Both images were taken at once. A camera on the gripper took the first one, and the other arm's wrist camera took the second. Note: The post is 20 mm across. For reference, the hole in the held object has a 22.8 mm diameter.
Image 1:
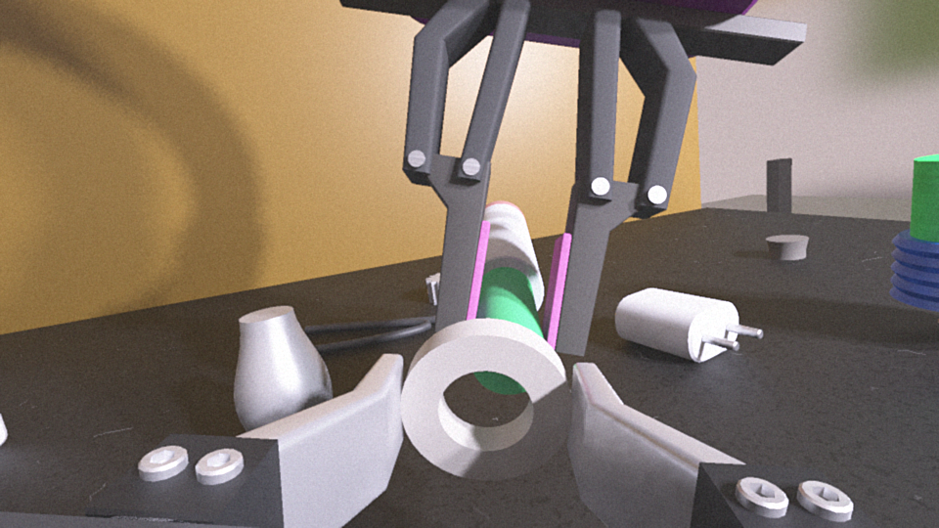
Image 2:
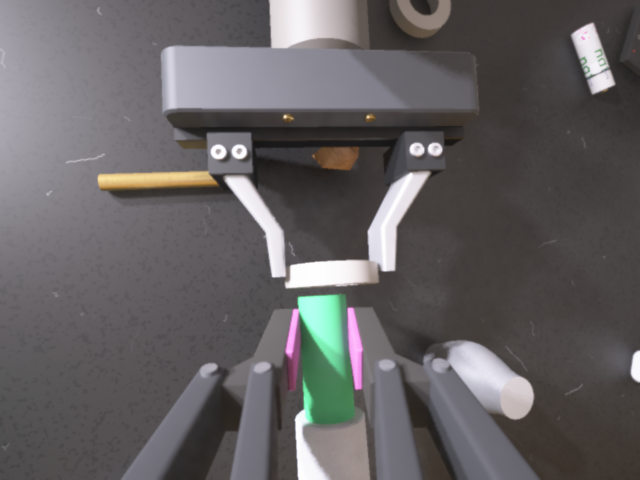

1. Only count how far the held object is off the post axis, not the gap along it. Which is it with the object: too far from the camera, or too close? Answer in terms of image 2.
Too far from the camera, 7 mm.
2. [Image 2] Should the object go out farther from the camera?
No
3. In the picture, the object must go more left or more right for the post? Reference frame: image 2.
More left
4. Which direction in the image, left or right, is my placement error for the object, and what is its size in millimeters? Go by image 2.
Right, 5 mm
